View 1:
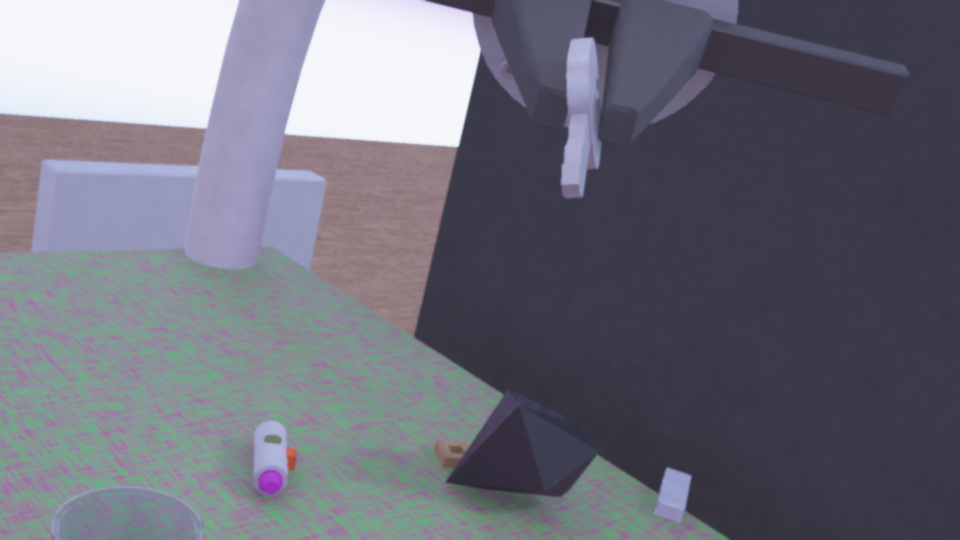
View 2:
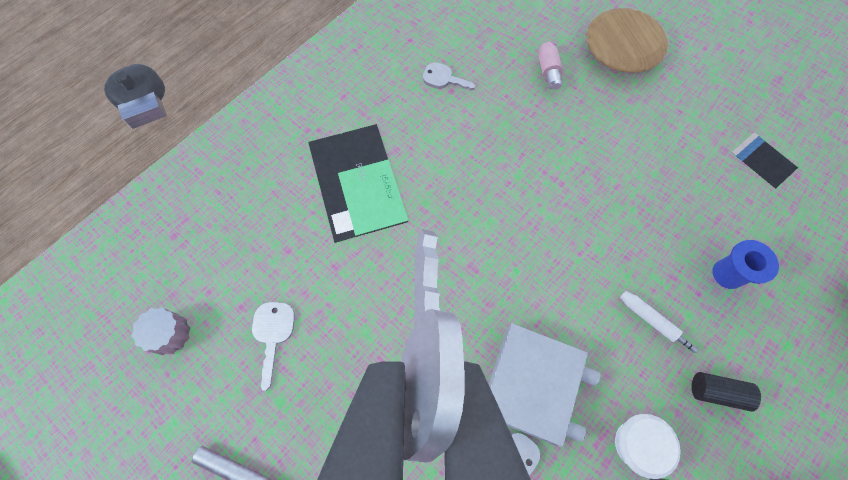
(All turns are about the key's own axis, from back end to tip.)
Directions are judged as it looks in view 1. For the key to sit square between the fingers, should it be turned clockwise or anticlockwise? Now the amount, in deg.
19 degrees clockwise
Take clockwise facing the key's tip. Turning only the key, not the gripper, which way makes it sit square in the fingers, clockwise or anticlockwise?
Clockwise
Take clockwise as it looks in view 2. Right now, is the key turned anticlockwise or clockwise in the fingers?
Clockwise
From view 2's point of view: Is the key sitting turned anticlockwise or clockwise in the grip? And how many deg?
19 degrees clockwise
